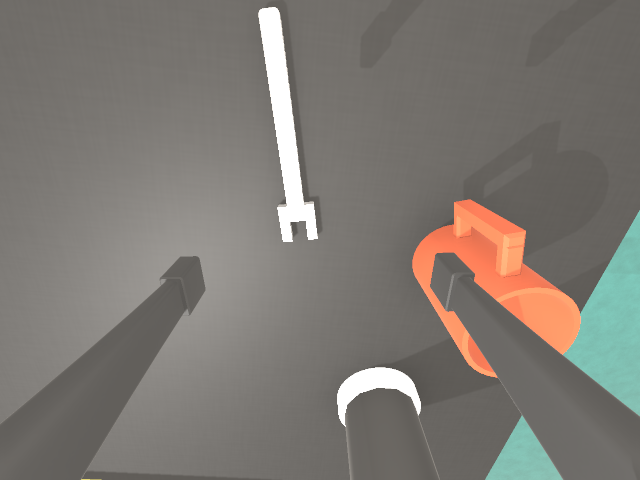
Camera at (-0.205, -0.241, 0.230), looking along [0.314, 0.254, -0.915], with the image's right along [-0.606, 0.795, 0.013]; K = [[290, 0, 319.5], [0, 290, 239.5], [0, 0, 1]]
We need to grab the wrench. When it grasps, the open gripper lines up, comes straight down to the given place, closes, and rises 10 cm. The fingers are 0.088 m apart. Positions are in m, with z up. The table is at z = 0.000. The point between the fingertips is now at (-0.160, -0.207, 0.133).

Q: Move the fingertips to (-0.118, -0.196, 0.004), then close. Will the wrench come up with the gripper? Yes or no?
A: Yes

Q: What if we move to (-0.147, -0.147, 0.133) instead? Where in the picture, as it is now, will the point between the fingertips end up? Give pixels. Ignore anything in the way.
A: (404, 361)

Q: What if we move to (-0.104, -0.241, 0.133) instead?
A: (170, 323)

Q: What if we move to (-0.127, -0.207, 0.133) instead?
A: (270, 327)

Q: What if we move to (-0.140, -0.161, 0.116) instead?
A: (365, 331)
